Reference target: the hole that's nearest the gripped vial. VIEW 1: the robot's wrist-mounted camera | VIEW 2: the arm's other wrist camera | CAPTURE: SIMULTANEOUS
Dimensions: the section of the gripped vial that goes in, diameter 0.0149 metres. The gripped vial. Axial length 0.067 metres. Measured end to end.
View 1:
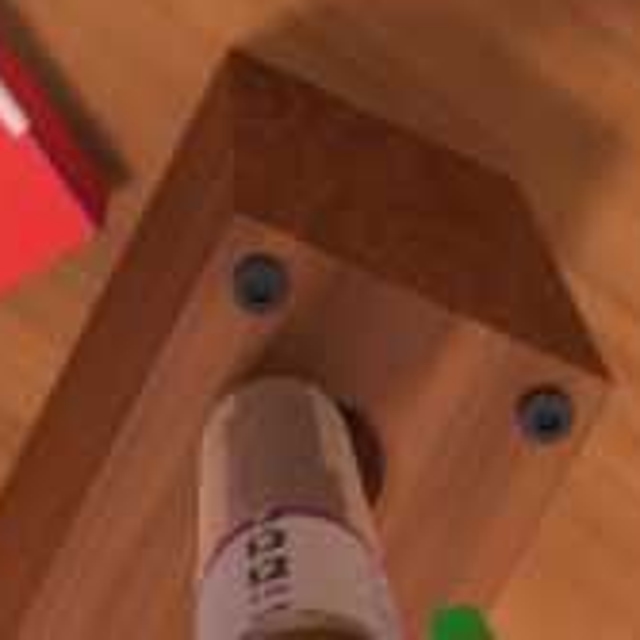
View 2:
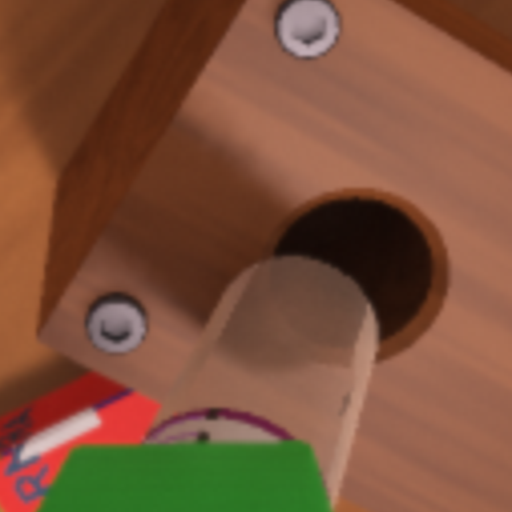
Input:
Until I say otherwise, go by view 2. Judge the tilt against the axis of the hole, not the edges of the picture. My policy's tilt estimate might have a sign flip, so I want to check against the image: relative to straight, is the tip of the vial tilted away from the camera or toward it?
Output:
The tip is tilted away from the camera.

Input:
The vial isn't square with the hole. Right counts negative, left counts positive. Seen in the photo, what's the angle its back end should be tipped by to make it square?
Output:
-14°

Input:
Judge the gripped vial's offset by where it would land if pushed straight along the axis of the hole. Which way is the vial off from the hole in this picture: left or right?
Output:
left

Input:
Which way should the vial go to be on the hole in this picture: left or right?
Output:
right

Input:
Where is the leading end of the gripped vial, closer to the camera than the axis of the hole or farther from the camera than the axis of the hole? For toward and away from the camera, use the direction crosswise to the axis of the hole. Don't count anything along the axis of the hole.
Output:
Farther

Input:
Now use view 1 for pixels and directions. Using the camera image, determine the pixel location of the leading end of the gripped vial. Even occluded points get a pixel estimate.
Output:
(275, 452)

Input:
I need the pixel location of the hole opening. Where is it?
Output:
(312, 478)

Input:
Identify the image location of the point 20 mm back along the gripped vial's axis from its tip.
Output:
(285, 539)

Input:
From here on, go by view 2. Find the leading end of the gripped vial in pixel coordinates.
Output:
(297, 329)

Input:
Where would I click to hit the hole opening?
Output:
(353, 279)

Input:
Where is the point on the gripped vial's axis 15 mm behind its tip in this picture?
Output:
(269, 398)

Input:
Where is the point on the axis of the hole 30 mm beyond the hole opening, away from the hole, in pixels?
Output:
(413, 431)

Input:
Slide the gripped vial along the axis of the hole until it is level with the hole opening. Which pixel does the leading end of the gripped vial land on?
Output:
(293, 315)

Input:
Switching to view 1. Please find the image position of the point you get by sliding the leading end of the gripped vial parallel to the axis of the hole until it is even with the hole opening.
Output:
(274, 432)
